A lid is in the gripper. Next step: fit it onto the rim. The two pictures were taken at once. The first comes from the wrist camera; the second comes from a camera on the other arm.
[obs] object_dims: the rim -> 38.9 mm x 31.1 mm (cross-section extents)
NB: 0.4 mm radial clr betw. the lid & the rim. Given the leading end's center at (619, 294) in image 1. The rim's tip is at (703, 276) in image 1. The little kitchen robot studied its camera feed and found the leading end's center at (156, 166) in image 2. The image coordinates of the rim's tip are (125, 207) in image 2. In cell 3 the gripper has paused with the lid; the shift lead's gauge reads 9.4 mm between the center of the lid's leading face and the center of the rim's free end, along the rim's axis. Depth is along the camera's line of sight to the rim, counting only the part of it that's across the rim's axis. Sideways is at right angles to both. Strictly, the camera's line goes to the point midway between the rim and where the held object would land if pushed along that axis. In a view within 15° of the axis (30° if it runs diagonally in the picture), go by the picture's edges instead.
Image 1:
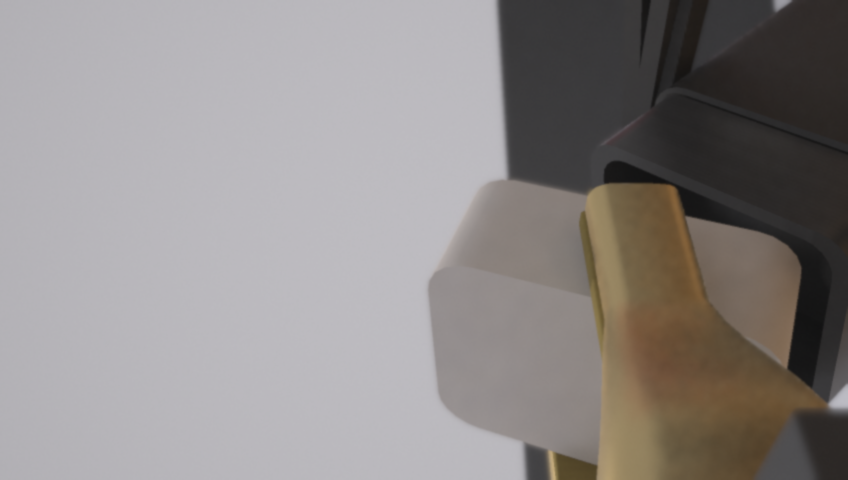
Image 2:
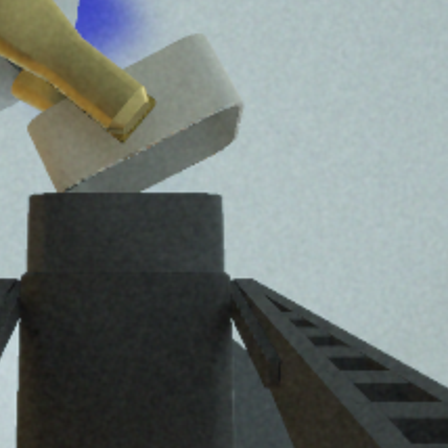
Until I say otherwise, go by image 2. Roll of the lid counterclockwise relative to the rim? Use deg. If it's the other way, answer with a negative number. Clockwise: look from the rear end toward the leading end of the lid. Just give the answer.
-8

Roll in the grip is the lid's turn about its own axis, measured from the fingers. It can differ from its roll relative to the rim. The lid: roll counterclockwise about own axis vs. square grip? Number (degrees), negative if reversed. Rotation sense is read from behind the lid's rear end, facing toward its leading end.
+4

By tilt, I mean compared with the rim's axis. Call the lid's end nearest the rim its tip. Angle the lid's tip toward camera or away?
away

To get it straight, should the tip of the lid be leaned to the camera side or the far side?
Lean it 2° to the far side.

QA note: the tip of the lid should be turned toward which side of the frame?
Left

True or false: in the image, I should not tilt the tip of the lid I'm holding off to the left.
False

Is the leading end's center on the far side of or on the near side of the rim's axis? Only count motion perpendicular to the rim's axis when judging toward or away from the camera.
far side

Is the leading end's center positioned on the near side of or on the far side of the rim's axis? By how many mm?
far side, 0.7 mm
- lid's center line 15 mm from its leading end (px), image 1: (591, 379)
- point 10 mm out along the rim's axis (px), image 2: (125, 162)
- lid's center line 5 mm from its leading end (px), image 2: (146, 147)
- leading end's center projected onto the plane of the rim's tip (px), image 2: (156, 207)
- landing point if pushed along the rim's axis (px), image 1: (662, 258)

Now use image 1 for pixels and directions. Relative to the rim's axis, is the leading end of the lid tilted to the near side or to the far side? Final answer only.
far side

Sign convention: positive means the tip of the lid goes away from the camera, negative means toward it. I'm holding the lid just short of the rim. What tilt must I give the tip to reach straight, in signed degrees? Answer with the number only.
-12
